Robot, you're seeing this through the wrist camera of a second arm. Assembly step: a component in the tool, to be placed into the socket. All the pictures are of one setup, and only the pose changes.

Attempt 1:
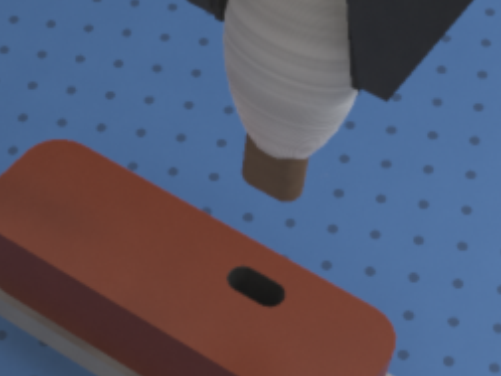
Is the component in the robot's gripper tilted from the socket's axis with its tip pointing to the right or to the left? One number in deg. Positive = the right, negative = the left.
0
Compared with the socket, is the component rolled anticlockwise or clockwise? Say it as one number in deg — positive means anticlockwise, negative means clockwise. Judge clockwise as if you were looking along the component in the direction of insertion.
0
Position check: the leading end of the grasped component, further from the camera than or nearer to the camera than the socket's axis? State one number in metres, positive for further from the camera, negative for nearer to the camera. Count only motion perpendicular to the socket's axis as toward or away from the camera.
0.000
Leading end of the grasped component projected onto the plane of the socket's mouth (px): (256, 286)

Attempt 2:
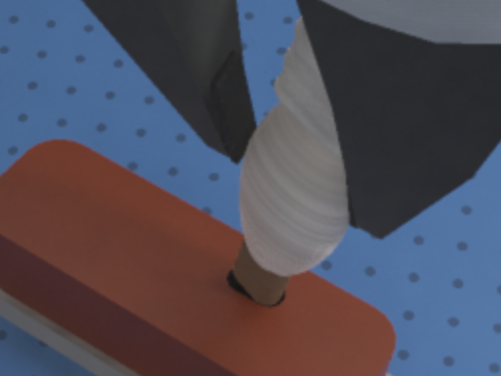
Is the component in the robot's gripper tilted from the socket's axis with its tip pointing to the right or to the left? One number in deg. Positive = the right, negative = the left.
-9
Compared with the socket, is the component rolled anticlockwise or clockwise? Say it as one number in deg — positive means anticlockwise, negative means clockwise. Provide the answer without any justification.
-16
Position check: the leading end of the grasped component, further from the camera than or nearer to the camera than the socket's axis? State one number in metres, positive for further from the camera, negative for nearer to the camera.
0.000
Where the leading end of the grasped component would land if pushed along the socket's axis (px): (255, 286)

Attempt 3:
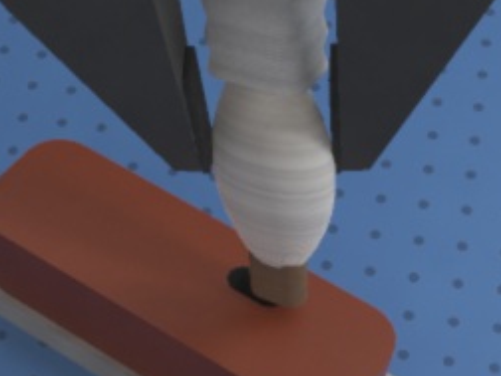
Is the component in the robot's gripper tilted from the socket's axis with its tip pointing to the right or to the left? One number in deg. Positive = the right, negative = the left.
10
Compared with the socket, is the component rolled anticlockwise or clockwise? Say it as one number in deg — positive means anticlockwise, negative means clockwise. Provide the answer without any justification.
2
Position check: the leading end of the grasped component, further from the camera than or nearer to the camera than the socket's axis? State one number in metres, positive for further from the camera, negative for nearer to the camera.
-0.003
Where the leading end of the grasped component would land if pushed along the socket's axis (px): (278, 300)

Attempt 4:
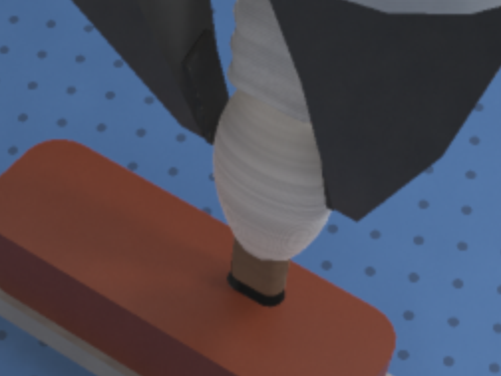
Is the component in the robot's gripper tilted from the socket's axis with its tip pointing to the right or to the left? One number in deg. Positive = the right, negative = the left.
0
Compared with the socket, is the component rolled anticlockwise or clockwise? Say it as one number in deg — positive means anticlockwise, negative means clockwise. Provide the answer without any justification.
0
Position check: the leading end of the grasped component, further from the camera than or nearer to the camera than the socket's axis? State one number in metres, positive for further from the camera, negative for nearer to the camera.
0.000
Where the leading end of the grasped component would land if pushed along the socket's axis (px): (256, 285)

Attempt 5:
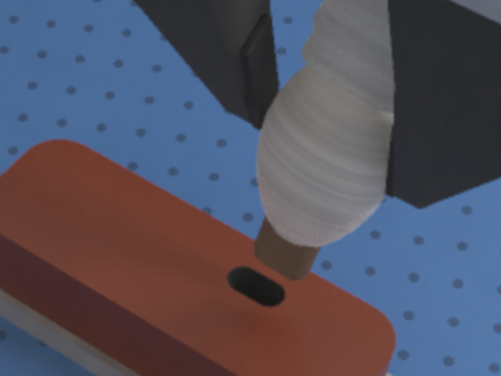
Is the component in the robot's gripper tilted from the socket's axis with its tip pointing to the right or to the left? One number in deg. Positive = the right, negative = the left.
-8
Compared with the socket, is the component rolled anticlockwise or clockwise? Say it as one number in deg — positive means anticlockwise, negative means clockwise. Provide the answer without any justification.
3
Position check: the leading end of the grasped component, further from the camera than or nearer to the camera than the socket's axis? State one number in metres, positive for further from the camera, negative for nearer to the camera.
-0.002
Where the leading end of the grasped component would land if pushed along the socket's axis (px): (274, 296)

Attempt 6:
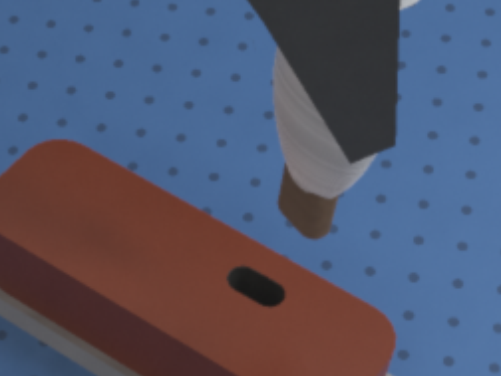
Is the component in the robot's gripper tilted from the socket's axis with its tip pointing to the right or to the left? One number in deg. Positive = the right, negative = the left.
-1
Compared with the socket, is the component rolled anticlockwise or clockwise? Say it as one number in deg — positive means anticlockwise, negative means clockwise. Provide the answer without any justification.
-21
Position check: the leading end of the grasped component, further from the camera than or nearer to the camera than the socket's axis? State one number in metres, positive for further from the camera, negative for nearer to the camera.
-0.004
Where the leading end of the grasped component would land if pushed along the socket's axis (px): (286, 306)

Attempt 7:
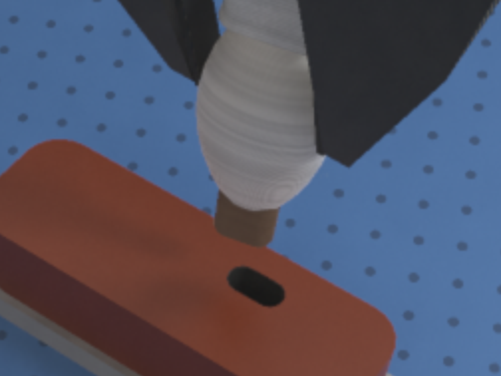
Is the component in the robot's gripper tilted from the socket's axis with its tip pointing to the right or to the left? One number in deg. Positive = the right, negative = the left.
-2
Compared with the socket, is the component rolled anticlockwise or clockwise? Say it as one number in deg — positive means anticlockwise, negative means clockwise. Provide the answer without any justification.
13
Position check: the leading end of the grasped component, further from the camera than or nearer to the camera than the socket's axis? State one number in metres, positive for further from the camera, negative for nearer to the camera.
0.002
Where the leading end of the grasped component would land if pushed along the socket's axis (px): (237, 274)

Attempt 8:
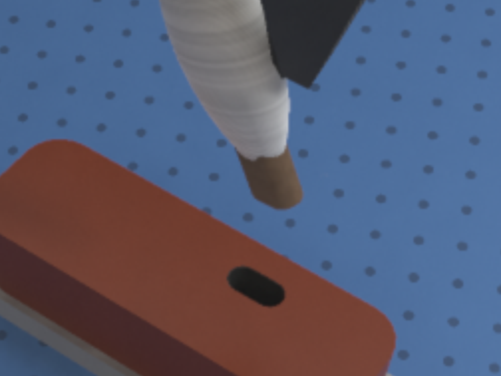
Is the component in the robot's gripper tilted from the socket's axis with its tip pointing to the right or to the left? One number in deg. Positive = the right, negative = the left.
25
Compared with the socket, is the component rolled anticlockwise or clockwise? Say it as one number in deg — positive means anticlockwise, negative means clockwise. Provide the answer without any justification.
-20
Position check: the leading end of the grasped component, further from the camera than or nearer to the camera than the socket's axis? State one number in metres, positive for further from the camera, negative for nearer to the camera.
-0.004
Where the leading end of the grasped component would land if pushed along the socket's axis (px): (261, 301)
